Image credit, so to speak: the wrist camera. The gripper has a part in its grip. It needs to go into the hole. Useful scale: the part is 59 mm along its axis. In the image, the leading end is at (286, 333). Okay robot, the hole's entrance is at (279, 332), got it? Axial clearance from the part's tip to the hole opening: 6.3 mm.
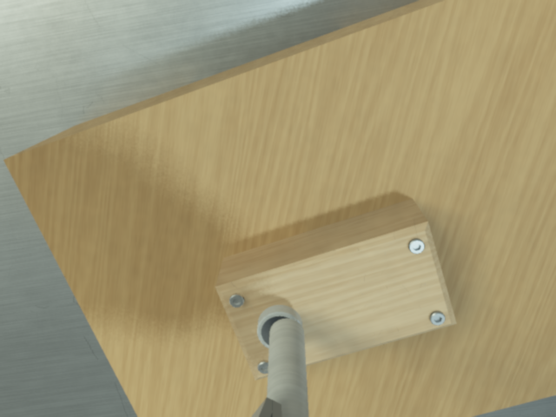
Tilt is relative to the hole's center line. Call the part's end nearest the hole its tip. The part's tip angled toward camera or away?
toward
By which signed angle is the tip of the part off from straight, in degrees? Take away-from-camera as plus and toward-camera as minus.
-2°
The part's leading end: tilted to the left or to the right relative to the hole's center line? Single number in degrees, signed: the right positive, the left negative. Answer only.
-1
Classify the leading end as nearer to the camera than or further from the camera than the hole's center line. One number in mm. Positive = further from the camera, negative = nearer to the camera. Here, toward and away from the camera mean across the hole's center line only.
-4
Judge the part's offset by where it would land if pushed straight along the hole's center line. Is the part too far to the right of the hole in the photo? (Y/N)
Y
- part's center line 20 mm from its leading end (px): (287, 377)
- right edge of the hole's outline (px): (298, 333)
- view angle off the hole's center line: 32°
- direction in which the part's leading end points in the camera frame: [0.01, -0.36, 0.93]
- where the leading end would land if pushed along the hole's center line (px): (287, 322)
